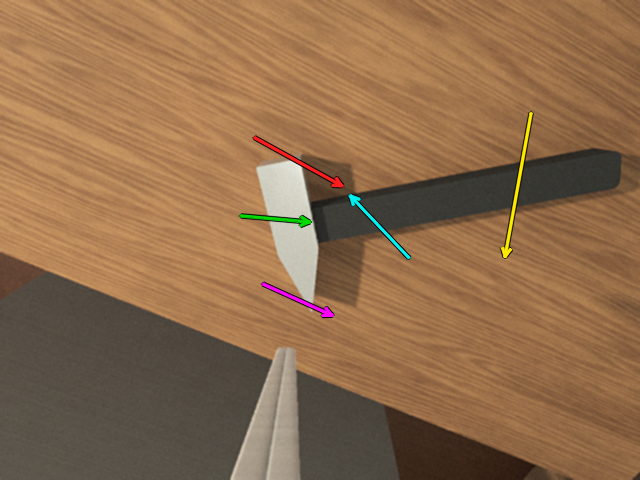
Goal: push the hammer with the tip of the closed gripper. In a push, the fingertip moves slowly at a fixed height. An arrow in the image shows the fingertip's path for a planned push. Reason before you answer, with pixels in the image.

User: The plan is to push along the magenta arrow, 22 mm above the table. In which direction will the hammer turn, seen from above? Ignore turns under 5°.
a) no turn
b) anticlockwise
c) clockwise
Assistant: Center of mass: (311, 219)
Path: (263, 284) to (331, 315)
Looking along the push, its line passes 56 mm right of the center of mass.
Pushing on the right turns it counterclockwise.
Answer: b
